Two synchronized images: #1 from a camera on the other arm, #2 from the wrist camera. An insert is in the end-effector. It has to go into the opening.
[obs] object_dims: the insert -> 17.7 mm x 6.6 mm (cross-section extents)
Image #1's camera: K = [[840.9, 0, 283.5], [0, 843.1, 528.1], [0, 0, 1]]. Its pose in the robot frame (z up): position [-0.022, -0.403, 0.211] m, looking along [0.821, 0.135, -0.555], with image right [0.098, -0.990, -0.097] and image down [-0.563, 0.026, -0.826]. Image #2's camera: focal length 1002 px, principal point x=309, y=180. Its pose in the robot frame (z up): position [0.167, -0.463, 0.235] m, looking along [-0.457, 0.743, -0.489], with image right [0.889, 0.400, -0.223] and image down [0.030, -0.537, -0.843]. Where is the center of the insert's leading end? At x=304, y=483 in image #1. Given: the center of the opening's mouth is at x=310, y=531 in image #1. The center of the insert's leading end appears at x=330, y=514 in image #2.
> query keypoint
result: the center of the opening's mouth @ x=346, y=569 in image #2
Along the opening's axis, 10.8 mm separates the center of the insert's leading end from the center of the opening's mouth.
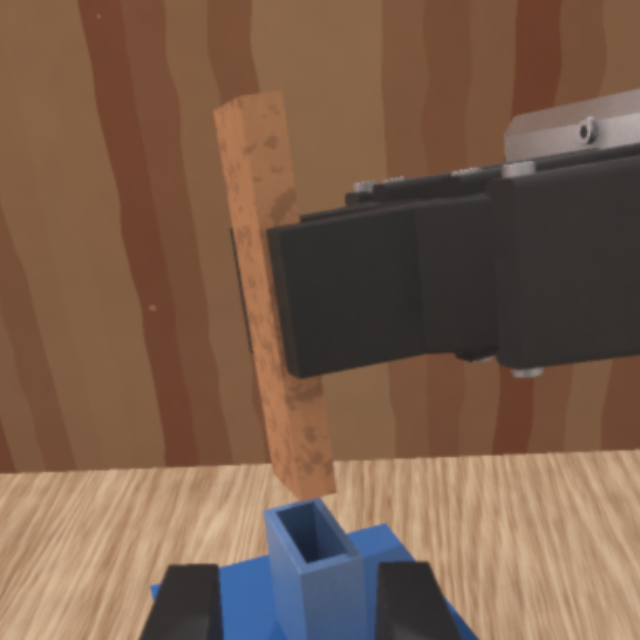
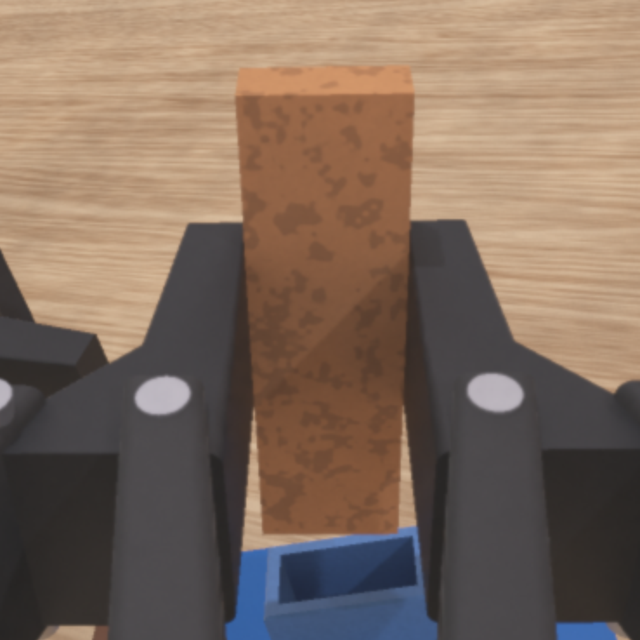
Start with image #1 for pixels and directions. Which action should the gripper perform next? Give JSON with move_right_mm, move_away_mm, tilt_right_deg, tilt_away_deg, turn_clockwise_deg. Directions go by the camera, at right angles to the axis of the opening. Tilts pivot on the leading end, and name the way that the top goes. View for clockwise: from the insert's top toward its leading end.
{"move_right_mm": 0.3, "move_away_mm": 0.1, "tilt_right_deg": 3, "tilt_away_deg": -11, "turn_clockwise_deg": 0}
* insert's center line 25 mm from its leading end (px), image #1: x=283, y=347
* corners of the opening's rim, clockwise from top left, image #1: x=275, y=511, x=313, y=501, x=348, y=552, x=306, y=564
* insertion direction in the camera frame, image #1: [0.10, 0.83, 0.56]
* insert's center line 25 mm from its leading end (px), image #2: x=328, y=370
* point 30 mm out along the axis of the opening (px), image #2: x=296, y=410
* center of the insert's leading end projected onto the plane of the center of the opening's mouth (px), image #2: x=346, y=567
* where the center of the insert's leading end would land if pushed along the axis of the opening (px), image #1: x=308, y=531
